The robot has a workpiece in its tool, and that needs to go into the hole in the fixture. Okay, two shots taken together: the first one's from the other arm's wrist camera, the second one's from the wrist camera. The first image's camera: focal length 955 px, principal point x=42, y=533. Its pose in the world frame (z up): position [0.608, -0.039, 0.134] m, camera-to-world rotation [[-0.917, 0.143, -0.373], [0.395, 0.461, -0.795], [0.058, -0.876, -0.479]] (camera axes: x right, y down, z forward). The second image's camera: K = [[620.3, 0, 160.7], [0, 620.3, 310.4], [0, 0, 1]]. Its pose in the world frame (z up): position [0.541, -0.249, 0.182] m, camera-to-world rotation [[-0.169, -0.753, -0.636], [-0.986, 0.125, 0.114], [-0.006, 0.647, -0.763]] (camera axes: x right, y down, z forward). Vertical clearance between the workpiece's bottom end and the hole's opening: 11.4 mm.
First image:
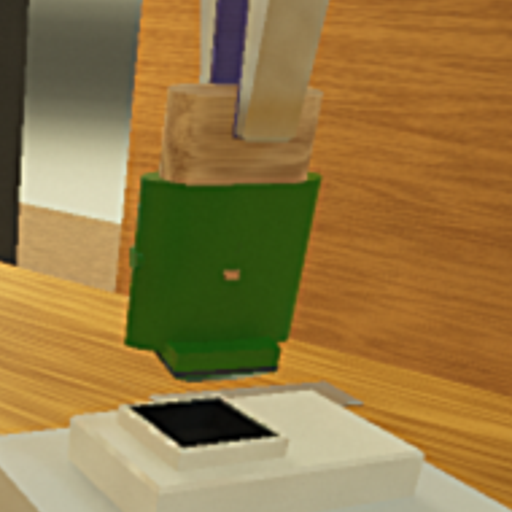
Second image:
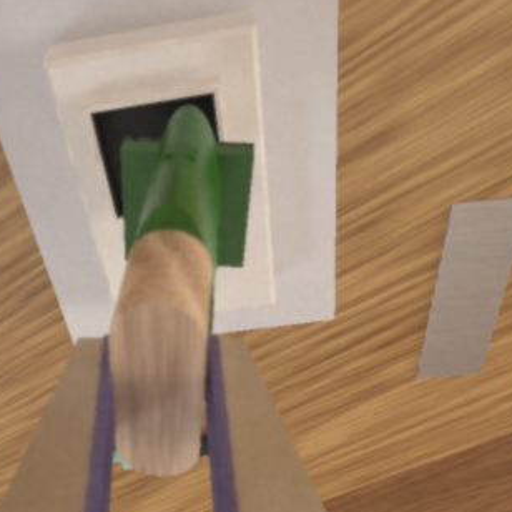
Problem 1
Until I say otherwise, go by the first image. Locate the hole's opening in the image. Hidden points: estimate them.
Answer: x=201, y=420
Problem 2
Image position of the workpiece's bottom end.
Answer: x=203, y=371
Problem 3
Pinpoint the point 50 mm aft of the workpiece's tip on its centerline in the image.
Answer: x=233, y=175
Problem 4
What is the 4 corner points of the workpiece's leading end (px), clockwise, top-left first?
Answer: x=173, y=362, x=216, y=360, x=233, y=379, x=189, y=382
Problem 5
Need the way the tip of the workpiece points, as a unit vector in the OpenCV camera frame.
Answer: [-0.05, 0.82, 0.57]
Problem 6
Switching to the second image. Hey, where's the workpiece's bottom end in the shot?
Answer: x=188, y=187
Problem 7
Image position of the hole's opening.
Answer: x=161, y=160
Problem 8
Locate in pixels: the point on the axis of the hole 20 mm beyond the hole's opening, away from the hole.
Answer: x=161, y=201
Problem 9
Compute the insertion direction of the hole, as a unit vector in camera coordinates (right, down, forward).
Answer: [0.01, -0.65, 0.76]
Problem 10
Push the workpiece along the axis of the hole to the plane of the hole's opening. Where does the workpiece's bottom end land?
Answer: x=187, y=164
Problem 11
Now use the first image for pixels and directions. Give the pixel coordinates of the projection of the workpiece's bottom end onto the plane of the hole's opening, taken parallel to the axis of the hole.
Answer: x=197, y=411
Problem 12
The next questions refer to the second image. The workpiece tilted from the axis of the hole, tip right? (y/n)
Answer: Yes
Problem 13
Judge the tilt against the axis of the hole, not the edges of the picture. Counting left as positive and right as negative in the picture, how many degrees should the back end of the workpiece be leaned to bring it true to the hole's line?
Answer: -5°
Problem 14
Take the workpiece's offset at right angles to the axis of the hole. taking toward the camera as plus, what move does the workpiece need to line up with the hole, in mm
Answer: +1.5 mm
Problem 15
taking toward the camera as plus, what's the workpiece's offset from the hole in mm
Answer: -1.5 mm
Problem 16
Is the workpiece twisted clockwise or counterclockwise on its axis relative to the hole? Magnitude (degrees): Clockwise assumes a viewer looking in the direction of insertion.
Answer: Clockwise, 10°
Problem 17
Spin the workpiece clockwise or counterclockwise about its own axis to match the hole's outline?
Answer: Counterclockwise
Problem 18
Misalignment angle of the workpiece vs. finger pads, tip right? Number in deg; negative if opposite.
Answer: +6
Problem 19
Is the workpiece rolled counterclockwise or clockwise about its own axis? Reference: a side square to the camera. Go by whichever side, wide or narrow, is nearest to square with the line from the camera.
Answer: Counterclockwise
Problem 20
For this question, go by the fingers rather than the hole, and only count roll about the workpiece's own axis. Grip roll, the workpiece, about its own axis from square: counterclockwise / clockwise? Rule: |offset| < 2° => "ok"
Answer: ok
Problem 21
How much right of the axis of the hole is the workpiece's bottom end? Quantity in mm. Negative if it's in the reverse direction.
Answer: +6.3
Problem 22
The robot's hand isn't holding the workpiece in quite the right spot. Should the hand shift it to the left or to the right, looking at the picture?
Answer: It should shift it to the left.
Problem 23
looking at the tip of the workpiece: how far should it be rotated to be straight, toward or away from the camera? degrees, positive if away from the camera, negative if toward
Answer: -2°
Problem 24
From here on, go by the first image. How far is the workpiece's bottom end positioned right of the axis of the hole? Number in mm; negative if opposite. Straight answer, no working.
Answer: -1.5
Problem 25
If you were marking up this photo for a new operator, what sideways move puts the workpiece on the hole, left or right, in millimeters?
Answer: Right, 1.5 mm
